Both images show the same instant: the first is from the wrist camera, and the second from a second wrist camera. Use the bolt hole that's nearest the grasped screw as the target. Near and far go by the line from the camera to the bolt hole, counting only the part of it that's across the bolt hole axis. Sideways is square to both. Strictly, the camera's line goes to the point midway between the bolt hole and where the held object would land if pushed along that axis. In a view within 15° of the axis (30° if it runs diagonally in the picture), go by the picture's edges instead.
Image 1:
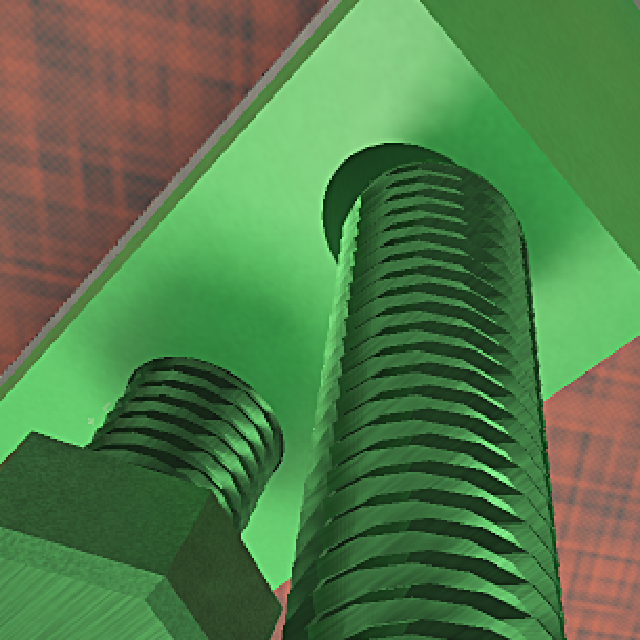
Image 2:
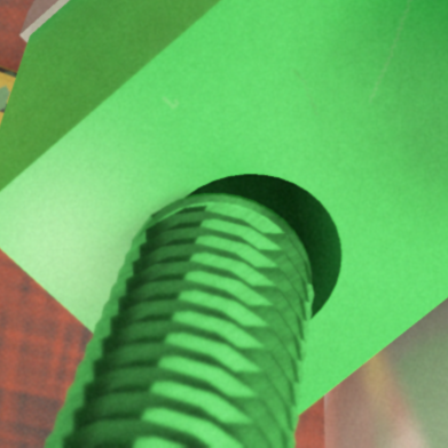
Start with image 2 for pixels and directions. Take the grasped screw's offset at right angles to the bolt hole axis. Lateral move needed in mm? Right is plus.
2 mm
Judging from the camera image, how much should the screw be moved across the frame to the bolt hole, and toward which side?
2 mm toward the right
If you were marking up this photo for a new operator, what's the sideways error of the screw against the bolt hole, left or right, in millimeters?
Left, 2 mm
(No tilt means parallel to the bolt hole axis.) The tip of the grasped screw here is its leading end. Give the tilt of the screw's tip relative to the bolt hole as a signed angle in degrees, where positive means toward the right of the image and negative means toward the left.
+12°
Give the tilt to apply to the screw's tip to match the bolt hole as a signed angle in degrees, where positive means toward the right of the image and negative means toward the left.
-12°
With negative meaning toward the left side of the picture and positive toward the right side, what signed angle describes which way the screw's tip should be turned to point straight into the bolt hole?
-12°
